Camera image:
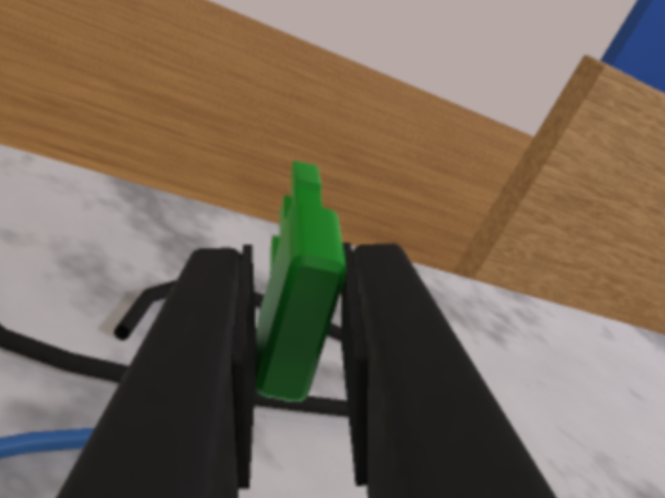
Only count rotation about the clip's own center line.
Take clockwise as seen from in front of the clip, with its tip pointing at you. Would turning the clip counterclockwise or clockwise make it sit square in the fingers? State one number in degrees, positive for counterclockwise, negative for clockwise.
-16

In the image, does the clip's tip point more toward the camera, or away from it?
away

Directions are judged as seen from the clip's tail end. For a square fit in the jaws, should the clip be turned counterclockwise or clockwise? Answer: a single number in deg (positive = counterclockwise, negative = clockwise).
+16
